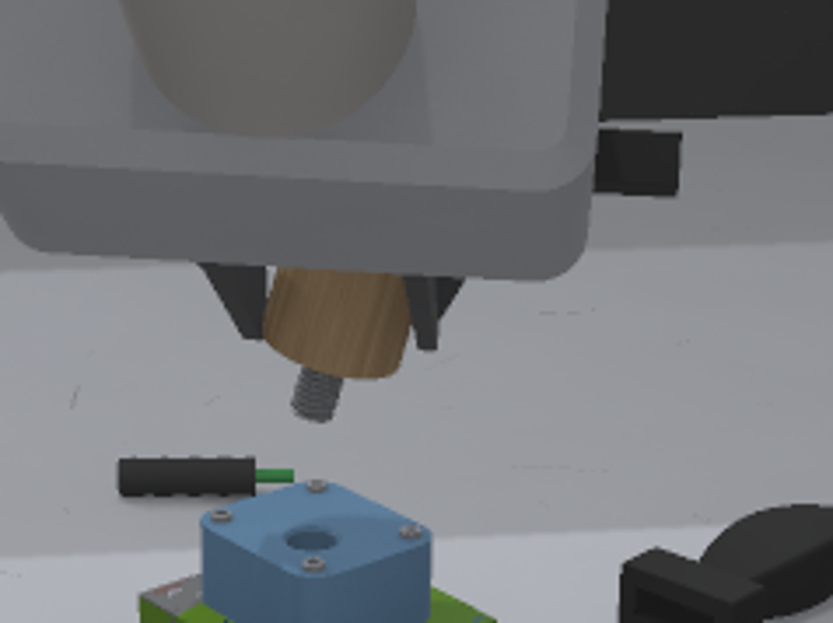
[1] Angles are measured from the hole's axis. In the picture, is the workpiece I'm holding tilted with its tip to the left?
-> Yes
